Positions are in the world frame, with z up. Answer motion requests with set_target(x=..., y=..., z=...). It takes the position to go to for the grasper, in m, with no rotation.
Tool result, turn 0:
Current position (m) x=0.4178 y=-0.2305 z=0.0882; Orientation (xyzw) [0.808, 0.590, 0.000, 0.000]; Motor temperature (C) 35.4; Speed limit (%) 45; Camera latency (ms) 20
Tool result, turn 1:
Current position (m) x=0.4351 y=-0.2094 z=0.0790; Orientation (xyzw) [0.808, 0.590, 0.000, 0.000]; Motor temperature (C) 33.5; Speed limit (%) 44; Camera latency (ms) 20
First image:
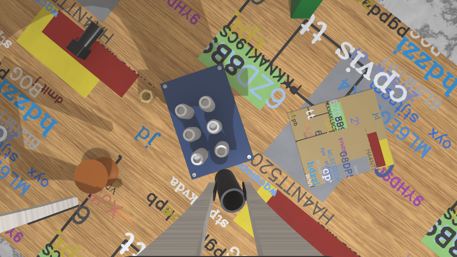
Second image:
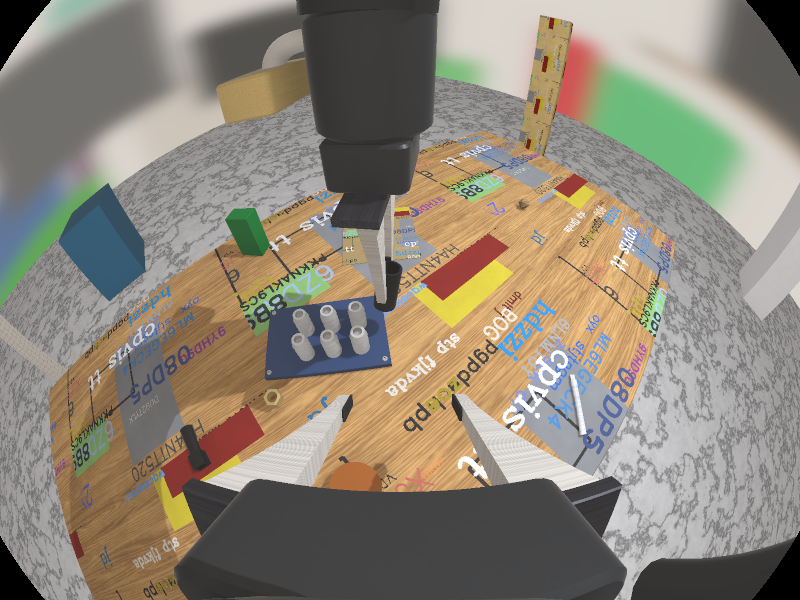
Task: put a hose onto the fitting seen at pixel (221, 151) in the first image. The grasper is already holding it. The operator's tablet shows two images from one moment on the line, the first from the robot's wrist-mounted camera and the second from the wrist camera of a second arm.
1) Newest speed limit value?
44%
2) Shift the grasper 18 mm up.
set_target(x=0.4351, y=-0.2094, z=0.0970)
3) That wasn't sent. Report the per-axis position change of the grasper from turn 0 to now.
x=0.0173 y=0.0211 z=-0.0092
